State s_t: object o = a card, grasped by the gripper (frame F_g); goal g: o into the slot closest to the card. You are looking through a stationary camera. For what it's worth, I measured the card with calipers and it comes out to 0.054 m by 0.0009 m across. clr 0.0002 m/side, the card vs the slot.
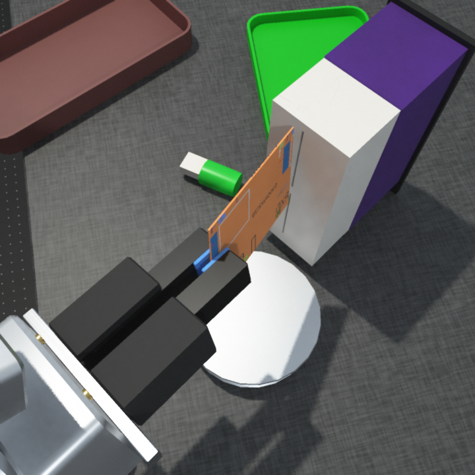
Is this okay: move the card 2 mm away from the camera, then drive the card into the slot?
Not yet. Tilt the card's tail end 8° up in the image and 18° away from the camera, pivoting on its tip. Turn it 12° clockwise, as seen from its tail end. Then make that move, and slide it straight in.
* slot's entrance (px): [296, 161]
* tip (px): [290, 167]
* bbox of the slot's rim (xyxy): [291, 132, 303, 186]
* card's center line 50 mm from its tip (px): [248, 222]
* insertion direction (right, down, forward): [0.70, -0.64, 0.31]
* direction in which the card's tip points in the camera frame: [0.50, -0.65, 0.58]
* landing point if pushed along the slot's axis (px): [298, 160]
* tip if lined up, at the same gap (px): [289, 168]
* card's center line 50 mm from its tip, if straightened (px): [227, 222]
